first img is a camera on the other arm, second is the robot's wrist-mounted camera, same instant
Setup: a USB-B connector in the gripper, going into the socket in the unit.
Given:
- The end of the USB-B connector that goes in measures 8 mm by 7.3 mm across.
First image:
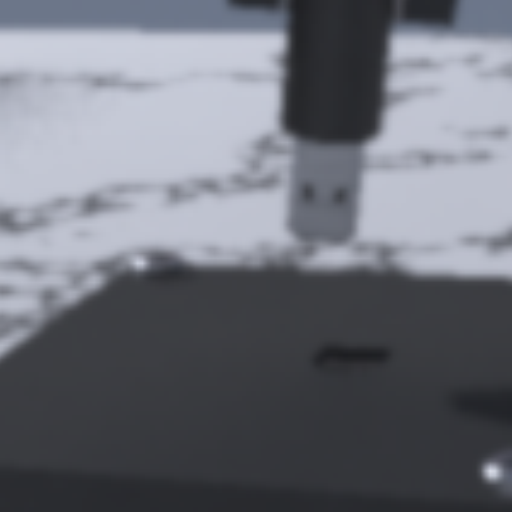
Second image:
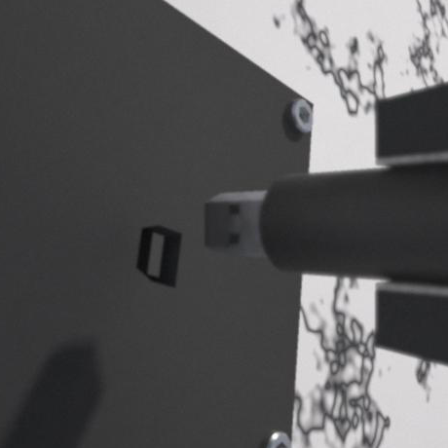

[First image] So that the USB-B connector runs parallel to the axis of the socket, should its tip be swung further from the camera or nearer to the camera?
nearer
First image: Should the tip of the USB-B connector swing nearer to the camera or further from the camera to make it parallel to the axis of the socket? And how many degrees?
nearer, 4.4°
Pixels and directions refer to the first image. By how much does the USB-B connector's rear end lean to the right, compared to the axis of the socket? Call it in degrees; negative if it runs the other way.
7.1
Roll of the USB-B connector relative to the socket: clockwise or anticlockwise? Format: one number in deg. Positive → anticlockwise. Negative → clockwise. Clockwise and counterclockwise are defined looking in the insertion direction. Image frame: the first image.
15.8
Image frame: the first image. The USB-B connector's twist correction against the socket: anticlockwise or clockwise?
The twist correction is clockwise.
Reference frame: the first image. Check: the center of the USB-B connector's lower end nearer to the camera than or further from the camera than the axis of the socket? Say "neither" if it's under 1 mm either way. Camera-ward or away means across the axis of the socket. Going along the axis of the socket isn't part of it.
nearer
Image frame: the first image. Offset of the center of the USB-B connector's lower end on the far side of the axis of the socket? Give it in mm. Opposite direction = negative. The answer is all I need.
-1.9
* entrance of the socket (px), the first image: (349, 358)
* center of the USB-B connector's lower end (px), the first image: (321, 232)
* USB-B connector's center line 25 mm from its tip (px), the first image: (340, 14)
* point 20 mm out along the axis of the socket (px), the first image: (343, 188)
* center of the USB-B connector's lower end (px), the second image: (224, 224)
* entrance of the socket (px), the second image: (159, 254)
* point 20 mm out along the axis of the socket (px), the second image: (262, 239)
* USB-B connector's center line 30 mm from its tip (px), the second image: (436, 224)
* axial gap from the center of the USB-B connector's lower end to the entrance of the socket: 15.5 mm
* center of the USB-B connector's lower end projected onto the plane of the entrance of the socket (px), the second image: (147, 237)
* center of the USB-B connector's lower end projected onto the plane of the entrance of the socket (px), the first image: (326, 364)
